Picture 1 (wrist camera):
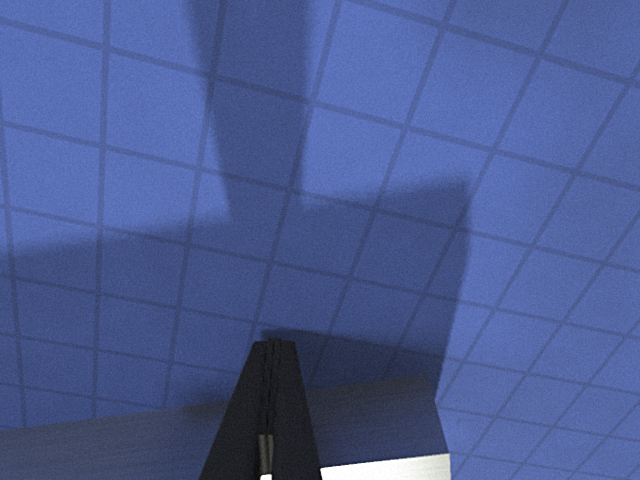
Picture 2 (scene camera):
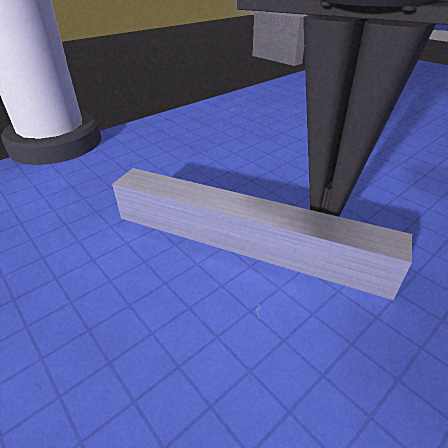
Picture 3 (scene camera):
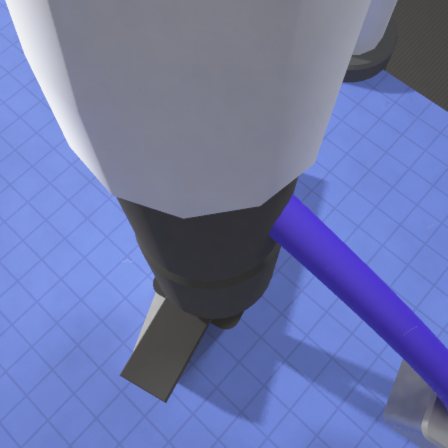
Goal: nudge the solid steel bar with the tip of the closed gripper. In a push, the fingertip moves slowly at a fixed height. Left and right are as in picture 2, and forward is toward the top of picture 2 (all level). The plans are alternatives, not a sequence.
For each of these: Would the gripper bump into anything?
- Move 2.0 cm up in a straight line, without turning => No
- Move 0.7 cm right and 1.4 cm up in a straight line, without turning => No
